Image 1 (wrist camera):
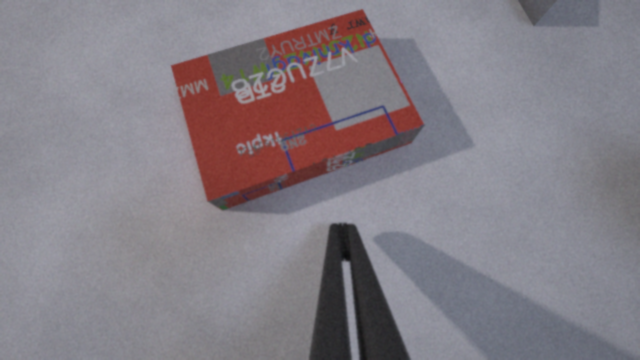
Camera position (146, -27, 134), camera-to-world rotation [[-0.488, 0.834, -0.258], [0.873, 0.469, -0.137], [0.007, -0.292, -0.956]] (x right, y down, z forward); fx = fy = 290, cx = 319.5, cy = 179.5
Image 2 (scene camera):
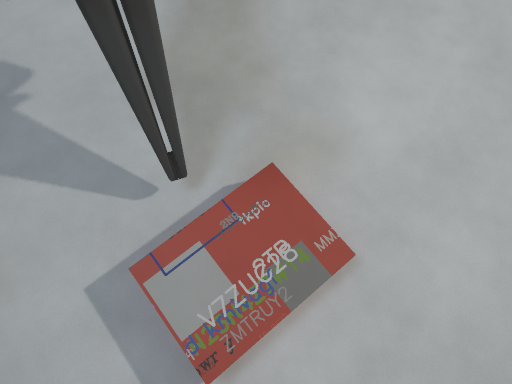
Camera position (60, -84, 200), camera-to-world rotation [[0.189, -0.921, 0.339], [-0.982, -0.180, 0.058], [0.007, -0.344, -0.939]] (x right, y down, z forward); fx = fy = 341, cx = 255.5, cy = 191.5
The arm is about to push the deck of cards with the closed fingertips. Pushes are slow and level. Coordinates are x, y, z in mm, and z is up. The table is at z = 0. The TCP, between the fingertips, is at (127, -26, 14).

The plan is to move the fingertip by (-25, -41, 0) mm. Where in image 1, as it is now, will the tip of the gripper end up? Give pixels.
(288, 135)

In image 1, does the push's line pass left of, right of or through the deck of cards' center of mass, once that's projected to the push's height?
Left of it

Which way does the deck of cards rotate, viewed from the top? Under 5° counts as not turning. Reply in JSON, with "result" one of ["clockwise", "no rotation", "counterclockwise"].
{"result": "clockwise"}
